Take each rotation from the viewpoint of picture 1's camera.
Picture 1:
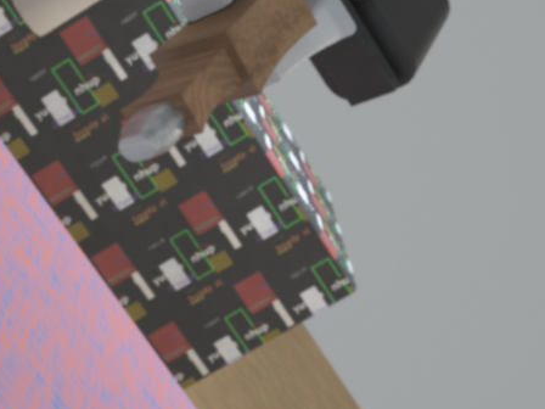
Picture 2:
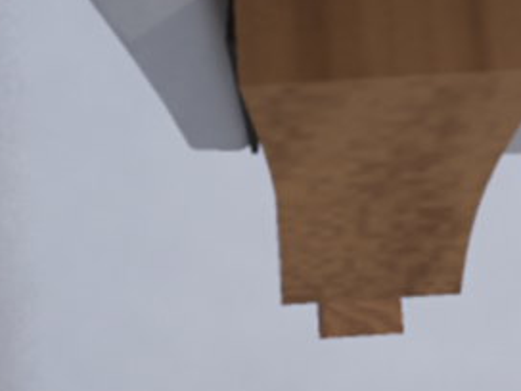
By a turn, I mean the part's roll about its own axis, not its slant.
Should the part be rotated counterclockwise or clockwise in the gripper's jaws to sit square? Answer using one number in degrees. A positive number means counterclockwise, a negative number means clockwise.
5
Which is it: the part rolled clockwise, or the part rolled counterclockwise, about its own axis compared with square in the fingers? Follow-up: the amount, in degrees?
Clockwise, 5 degrees
